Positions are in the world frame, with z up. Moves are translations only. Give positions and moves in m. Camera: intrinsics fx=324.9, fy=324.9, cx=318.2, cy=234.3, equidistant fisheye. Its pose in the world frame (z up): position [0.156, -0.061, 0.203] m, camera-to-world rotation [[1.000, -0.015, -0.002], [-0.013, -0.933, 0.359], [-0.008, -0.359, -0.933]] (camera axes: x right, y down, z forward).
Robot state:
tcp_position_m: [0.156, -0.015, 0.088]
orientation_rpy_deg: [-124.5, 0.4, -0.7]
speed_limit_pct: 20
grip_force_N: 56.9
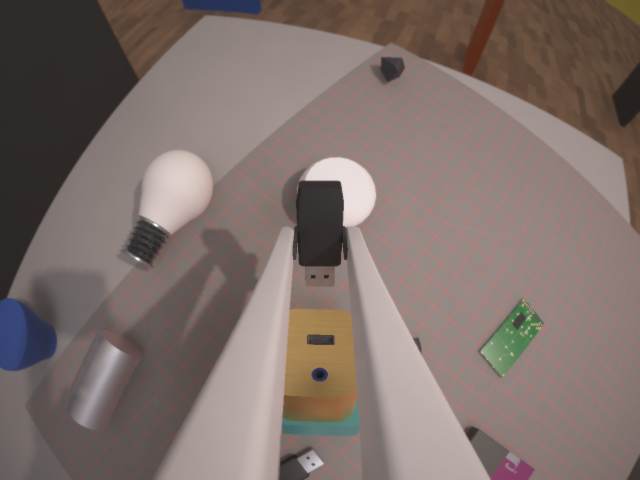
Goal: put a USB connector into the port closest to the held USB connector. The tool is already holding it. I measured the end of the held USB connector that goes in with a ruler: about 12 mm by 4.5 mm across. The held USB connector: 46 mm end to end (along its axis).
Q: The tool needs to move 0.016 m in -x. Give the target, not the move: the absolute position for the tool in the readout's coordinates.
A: [0.140, -0.015, 0.088]
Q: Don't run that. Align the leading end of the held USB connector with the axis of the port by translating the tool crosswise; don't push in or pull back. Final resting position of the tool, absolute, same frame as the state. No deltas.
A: [0.157, -0.017, 0.089]
